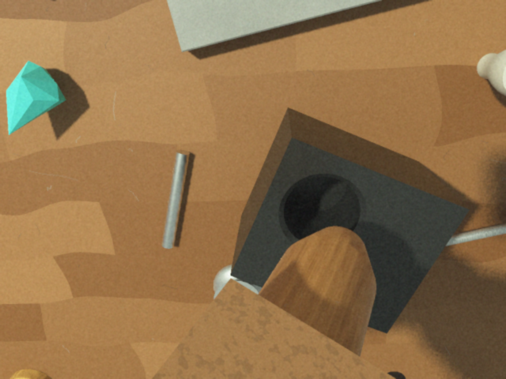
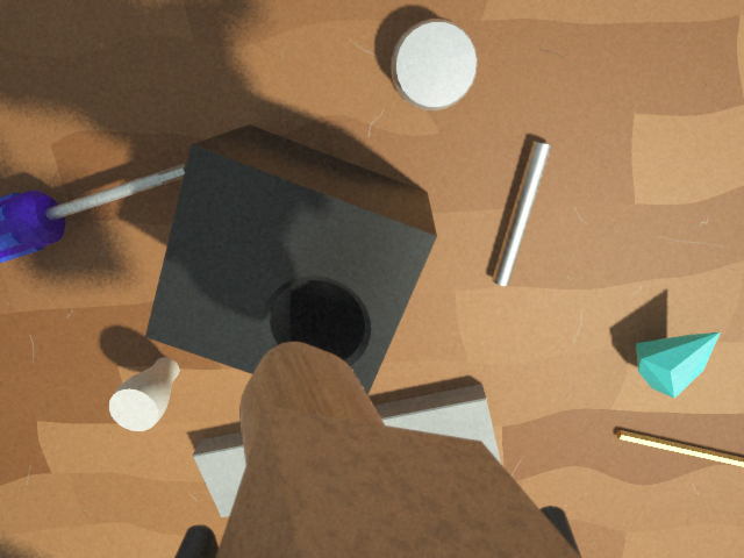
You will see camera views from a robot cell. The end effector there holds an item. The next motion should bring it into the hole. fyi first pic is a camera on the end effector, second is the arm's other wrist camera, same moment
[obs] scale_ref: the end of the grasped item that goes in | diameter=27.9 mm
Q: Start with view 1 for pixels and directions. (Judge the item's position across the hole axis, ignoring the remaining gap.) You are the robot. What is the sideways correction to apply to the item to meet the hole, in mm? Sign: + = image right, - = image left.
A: -2.5 mm

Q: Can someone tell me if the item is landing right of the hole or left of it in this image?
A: It's landing right of it.

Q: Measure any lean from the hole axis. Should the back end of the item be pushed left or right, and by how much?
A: Right, 20°

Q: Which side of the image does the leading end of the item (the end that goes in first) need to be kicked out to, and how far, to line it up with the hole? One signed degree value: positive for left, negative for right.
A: 20°

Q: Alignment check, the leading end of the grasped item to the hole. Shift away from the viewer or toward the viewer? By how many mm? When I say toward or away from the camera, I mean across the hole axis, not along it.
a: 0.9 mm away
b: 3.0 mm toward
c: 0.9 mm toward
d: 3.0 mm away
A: c

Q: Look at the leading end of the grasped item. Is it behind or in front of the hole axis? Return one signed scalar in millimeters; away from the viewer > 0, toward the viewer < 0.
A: 0.9

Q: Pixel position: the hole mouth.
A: (322, 214)

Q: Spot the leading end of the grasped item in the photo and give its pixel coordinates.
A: (338, 250)

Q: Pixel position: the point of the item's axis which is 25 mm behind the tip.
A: (318, 297)

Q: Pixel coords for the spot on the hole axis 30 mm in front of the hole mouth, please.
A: (332, 255)

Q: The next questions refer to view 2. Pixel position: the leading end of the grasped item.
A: (290, 372)

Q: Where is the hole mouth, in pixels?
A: (316, 327)

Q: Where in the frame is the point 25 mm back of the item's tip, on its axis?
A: (309, 425)

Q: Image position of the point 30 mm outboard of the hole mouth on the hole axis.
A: (298, 381)

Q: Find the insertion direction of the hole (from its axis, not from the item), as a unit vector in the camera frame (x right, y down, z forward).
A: [0.06, -0.35, 0.93]

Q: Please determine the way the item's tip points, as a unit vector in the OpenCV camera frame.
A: [-0.29, -0.28, 0.92]

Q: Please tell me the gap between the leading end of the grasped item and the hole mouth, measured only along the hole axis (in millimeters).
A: 26.3 mm

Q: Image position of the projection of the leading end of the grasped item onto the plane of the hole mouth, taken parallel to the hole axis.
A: (307, 327)

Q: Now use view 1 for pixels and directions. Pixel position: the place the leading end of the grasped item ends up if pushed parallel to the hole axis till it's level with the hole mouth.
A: (329, 215)

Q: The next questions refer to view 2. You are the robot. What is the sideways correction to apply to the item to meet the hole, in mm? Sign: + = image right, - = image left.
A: +2.5 mm

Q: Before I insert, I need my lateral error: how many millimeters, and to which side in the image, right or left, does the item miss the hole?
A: 2.5 mm, left
